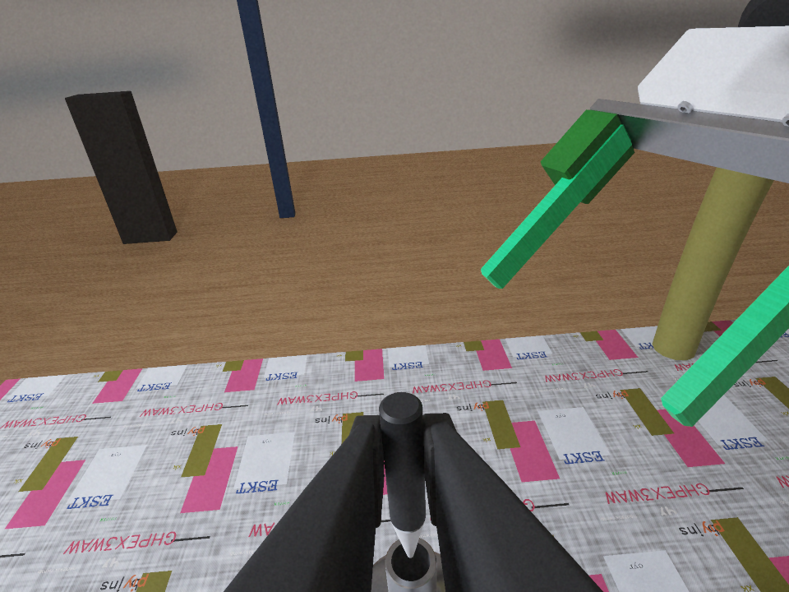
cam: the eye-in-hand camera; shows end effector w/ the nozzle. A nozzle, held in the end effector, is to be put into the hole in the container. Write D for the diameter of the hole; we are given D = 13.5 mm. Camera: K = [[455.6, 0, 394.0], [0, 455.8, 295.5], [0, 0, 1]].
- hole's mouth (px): [410, 560]
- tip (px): [410, 554]
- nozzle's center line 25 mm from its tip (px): [407, 511]
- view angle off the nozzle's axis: 29°
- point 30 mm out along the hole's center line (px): [407, 507]
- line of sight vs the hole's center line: 28°
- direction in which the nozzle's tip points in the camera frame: [0.05, 0.85, 0.53]
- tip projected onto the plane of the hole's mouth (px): [410, 557]

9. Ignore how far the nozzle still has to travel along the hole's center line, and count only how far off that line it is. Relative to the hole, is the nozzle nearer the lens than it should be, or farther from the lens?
Farther

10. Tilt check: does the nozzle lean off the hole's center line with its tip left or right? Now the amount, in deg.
0°
